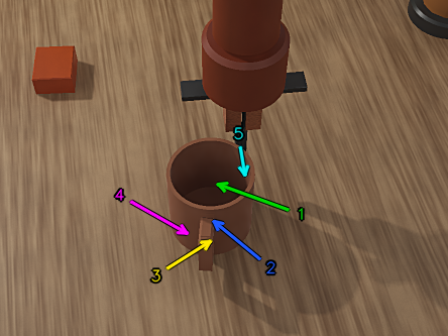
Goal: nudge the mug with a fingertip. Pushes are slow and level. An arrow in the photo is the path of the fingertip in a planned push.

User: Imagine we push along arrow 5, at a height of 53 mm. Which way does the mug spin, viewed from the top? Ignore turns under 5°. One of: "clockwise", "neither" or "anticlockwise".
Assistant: clockwise
